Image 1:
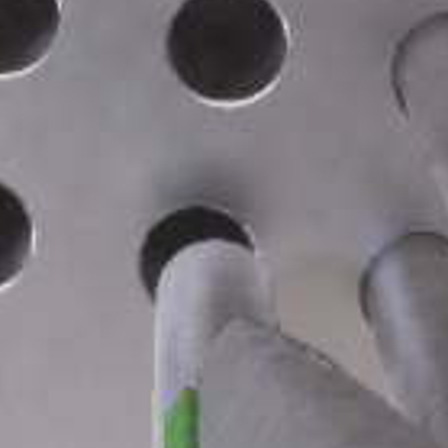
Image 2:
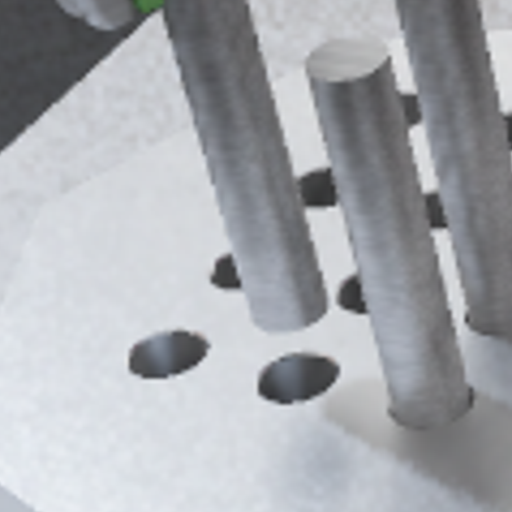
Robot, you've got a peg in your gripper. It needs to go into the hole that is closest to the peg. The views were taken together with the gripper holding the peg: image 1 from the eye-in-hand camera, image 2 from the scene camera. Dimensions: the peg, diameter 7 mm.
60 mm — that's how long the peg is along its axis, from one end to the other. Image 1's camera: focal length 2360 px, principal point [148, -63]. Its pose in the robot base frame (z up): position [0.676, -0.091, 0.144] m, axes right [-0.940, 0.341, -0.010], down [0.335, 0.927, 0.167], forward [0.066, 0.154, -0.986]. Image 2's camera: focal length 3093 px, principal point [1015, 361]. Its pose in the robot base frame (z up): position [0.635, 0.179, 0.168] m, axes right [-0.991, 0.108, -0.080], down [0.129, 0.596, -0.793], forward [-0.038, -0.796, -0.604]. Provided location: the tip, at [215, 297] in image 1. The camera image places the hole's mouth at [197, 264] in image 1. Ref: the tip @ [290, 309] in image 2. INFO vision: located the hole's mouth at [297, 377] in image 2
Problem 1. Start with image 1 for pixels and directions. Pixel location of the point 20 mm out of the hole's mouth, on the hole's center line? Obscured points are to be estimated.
[201, 378]

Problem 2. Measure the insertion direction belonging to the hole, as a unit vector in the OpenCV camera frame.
[0.01, -0.17, 0.99]

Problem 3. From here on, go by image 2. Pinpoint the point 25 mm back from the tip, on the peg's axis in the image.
[223, 71]

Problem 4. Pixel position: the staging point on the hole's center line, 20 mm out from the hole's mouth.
[246, 194]

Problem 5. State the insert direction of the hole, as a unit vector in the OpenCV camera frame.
[0.08, 0.79, 0.60]

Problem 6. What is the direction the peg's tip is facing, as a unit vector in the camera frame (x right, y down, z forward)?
[0.08, 0.79, 0.61]

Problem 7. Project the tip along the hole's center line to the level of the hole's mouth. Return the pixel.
[308, 375]

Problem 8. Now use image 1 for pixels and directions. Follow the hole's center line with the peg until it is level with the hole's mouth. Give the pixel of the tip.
[213, 259]

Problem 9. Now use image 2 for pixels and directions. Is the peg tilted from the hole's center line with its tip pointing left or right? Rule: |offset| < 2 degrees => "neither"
neither

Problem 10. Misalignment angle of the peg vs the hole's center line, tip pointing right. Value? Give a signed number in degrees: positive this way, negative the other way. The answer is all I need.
0

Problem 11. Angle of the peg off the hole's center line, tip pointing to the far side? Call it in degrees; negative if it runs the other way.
0

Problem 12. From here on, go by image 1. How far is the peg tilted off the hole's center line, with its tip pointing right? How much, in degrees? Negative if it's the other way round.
0
